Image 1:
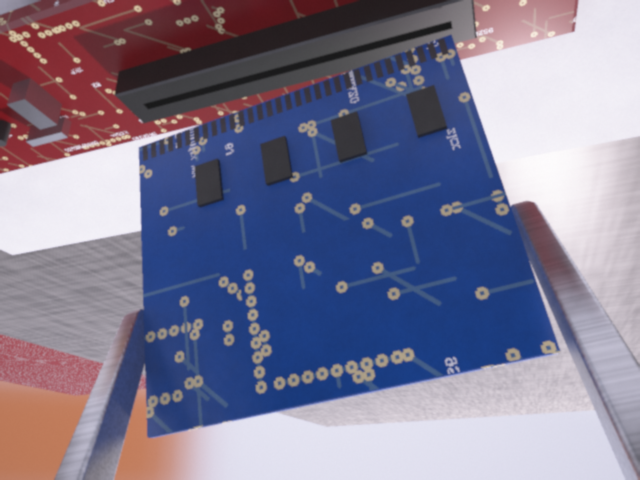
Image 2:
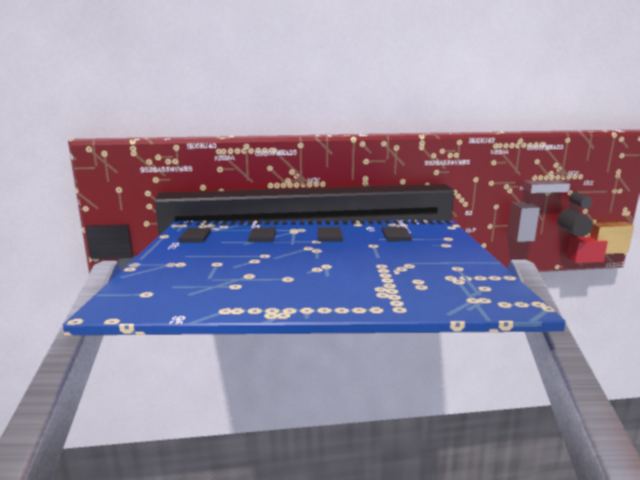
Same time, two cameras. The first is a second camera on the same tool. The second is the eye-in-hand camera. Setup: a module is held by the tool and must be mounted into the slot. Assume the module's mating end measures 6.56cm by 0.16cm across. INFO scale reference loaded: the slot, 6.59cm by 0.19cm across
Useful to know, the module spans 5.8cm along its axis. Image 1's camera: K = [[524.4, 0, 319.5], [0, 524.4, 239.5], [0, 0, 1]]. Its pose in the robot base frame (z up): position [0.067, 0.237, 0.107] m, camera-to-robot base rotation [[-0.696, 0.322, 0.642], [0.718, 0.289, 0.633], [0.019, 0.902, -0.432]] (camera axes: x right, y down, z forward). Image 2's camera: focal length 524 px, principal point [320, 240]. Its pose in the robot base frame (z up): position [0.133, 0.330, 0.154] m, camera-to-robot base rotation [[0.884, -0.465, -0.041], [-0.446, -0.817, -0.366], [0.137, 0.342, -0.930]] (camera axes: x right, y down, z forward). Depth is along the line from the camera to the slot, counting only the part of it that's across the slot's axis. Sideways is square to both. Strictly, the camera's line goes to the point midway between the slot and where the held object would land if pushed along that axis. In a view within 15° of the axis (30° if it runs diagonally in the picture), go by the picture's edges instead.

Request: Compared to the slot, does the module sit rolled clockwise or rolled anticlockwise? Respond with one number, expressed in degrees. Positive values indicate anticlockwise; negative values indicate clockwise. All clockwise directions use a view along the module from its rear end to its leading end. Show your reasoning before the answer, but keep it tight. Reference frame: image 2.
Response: Across its leading end, its midline runs from [179, 224] to [447, 223]
Matched to the slot, that would run from [179, 224] to [447, 223]
So it's rolled about 0°
So: 0
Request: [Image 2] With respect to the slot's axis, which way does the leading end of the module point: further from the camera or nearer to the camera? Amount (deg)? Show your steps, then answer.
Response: If it were straight, the module would be seen about 20° from end-on
It's seen about 14° from end-on
Its rear end leans 20 - 14 = 6° nearer to the camera, so its leading end points further from the camera
So: 6° further
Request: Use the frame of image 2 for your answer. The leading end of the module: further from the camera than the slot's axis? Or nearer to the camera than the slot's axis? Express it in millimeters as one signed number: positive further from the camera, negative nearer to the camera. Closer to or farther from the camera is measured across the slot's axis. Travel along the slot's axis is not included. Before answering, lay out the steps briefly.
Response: Image 2: leading end at [314, 224], slot at [310, 215]
Image 1: leading end at [284, 96], slot at [285, 69]
Let g be the gap along the axis, d the offset away from image 2's camera, and s the offset to the right in image 2
s ≈ 0.0 mm
In image 2 it looks 2.3 mm out along the axis: 0.32 g + 0.95 d = 2.3
In image 1 it looks 5.0 mm out along the axis: 0.72 g - 0.5 d + 0.48 s = 5.0
Solving: g = 7.0 mm, d = 0.1 mm
So: 0.1
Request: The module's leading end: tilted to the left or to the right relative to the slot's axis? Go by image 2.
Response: Right
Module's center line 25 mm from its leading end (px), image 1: [303, 209]
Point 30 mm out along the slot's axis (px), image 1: [283, 199]
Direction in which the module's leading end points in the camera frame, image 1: [-0.16, -0.91, 0.39]
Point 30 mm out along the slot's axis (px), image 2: [328, 260]
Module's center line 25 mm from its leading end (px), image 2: [314, 255]
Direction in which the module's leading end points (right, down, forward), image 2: [-0.01, -0.27, 0.96]
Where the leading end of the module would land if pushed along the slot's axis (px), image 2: [310, 215]
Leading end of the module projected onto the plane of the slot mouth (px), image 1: [284, 69]
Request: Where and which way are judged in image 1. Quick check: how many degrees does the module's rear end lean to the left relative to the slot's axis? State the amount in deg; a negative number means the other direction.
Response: -8
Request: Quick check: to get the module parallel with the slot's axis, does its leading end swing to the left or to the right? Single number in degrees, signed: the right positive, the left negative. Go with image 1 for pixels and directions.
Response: 8
